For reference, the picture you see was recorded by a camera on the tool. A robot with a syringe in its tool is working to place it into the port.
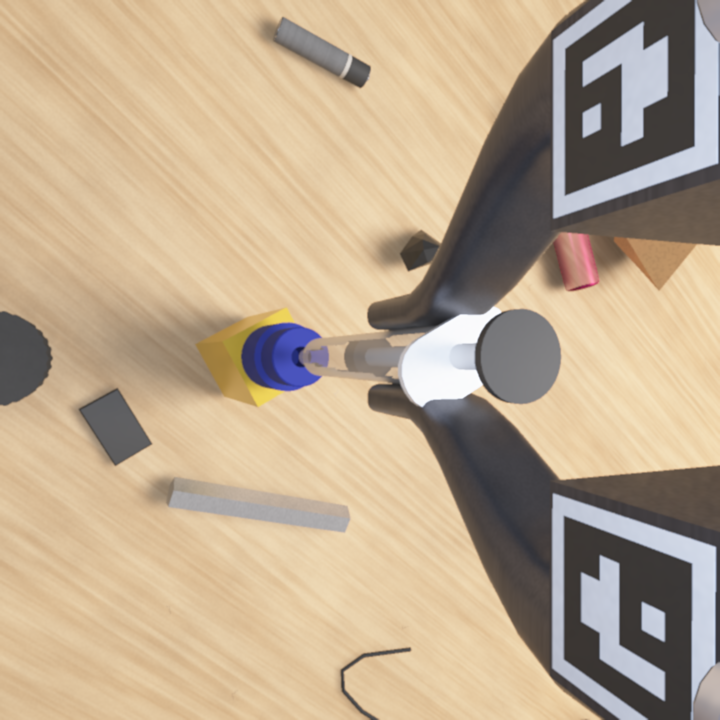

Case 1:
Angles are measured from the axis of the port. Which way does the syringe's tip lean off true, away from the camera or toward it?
Away
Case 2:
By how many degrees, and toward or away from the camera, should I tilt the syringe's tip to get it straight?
4 degrees, toward the camera.
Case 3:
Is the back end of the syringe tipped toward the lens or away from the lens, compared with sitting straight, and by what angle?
Toward the lens, 4°
